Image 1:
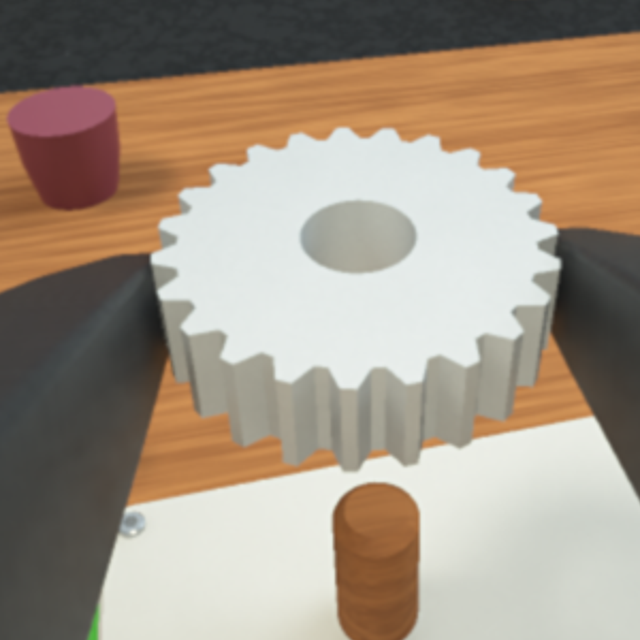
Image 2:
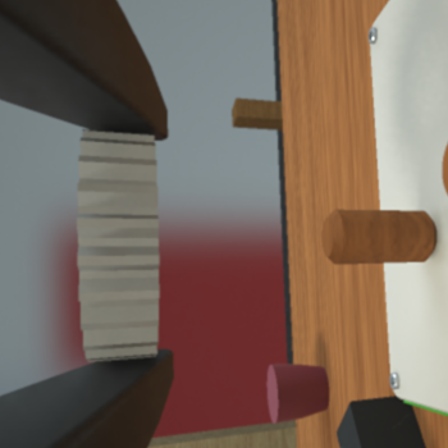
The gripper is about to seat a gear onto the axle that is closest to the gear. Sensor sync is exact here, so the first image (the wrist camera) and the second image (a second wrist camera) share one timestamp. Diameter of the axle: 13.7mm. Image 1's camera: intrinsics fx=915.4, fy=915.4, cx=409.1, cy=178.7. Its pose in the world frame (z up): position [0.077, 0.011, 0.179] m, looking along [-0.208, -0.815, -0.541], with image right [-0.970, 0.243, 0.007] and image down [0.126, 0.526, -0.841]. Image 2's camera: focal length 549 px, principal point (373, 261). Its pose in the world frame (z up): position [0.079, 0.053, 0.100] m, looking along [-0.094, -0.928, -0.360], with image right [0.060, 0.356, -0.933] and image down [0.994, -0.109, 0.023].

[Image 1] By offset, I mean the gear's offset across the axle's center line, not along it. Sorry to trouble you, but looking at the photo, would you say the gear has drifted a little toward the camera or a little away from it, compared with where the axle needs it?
toward
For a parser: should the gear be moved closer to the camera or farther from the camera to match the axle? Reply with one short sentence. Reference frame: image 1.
It should be moved farther from the camera.
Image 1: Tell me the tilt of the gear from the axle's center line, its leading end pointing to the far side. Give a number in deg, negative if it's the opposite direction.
+2.7
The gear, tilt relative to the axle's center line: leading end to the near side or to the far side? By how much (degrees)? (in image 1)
Far side, 2.7°
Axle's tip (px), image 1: (376, 509)
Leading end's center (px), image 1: (359, 314)
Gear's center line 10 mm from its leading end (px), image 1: (358, 254)
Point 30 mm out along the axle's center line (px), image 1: (373, 365)
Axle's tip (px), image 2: (327, 237)
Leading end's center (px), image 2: (153, 246)
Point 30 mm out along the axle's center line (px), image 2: (200, 238)
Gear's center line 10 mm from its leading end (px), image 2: (103, 246)
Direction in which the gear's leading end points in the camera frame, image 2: [0.91, -0.01, 0.40]
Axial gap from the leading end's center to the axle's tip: 3.99 cm
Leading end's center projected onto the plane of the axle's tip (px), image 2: (328, 244)
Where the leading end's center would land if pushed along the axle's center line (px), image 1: (365, 514)
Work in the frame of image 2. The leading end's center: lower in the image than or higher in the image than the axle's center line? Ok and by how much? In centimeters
Lower, 0.17 cm
